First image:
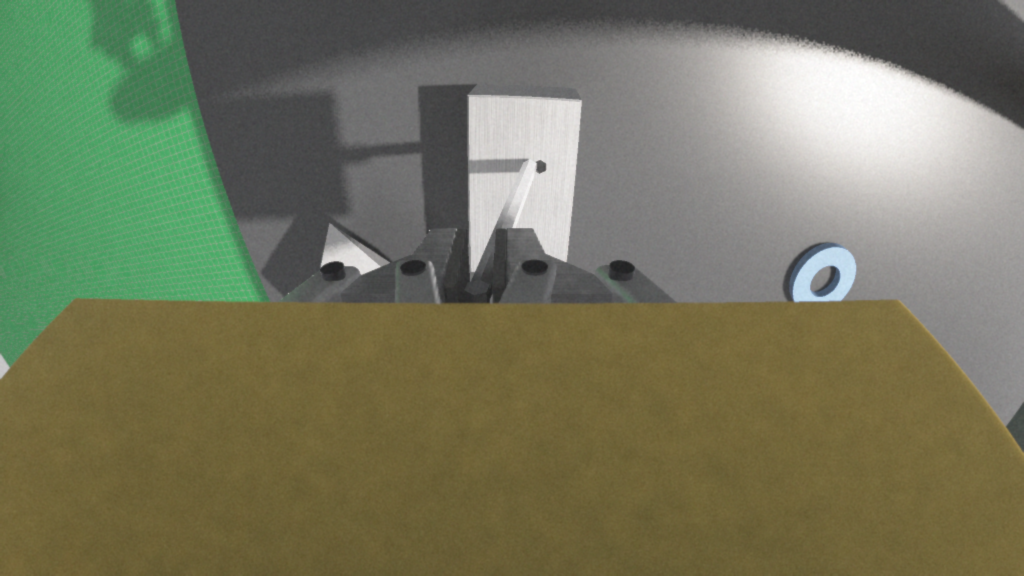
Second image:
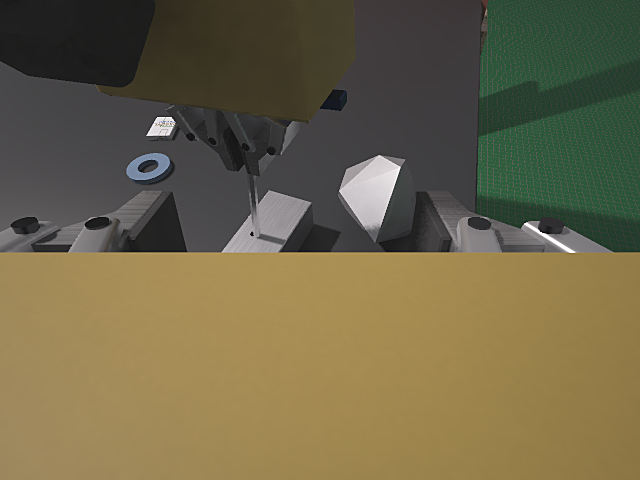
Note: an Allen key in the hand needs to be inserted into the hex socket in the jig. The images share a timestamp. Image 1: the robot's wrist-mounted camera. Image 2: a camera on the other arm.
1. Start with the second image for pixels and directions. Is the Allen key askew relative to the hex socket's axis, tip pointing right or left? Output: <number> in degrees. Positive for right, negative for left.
-6
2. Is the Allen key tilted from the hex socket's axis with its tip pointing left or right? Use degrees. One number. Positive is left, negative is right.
6
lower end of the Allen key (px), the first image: [530, 165]
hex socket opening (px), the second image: [253, 233]
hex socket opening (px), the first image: [539, 166]
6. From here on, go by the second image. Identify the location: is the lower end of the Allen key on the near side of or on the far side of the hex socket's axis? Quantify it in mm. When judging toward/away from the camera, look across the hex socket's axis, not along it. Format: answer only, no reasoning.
near side, 3 mm
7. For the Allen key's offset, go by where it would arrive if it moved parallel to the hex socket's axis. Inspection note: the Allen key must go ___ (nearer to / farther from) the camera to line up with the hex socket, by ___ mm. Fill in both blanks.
Farther from, 3 mm
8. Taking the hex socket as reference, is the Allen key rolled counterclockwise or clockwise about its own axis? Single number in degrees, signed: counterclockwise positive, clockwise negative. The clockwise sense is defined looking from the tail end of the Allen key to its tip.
2
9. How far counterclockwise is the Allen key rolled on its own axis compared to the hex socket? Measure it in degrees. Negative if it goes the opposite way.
2
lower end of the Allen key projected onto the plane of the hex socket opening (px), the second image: [257, 235]
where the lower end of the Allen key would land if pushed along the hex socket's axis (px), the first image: [530, 165]
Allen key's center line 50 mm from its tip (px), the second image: [252, 185]
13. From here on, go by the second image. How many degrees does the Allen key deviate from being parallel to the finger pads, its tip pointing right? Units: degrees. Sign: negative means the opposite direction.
-10
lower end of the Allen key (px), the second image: [257, 235]
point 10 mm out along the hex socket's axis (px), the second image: [250, 224]
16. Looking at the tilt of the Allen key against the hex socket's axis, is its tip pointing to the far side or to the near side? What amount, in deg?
far side, 3 degrees
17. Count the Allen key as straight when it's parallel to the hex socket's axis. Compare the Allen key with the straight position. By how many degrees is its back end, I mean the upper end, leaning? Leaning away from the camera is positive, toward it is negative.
-3°
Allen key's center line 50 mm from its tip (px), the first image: [503, 230]
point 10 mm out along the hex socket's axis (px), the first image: [539, 176]
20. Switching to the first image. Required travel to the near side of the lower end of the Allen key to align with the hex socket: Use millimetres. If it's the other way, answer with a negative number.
0
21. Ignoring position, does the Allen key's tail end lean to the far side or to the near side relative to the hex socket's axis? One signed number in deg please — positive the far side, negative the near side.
2
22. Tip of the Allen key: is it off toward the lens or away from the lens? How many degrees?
Toward the lens, 2°
